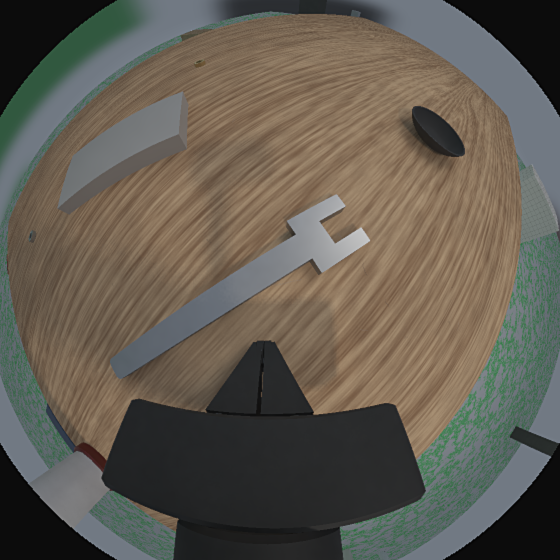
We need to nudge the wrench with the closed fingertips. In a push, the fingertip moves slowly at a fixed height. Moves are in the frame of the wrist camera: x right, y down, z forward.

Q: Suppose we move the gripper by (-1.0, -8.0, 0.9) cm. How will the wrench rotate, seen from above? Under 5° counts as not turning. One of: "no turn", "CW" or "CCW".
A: CCW

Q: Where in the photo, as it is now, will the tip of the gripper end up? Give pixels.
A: (252, 239)

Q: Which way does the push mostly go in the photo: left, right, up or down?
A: up

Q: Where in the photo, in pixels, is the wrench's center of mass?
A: (227, 295)

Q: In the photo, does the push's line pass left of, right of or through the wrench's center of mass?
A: Right of it
